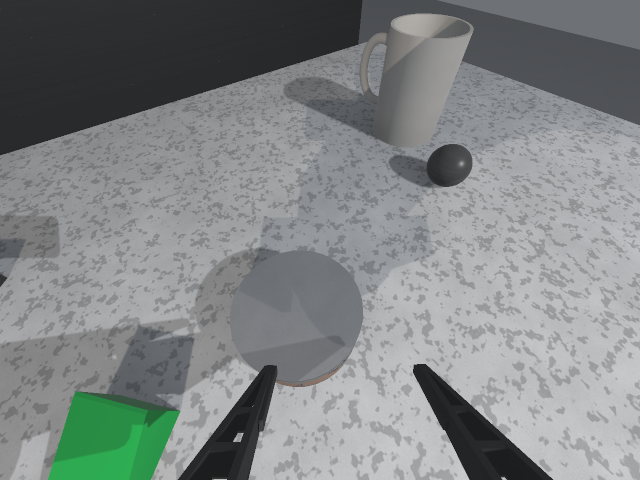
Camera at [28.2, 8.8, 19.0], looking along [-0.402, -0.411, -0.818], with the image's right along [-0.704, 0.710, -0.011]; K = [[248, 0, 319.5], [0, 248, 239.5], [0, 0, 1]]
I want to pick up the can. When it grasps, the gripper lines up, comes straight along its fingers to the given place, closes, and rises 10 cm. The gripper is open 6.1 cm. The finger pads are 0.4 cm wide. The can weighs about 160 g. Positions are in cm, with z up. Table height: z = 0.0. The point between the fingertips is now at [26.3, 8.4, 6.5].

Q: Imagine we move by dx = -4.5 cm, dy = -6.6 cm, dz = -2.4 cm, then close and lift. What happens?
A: The fingers miss it, and close on air.

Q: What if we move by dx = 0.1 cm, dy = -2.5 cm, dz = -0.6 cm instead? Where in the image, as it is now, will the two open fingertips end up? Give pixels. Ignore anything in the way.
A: [246, 333] and [366, 332]

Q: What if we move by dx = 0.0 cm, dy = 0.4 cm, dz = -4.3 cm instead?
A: [292, 384] and [396, 384]

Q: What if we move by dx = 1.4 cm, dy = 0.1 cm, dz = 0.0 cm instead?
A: [253, 398] and [397, 397]
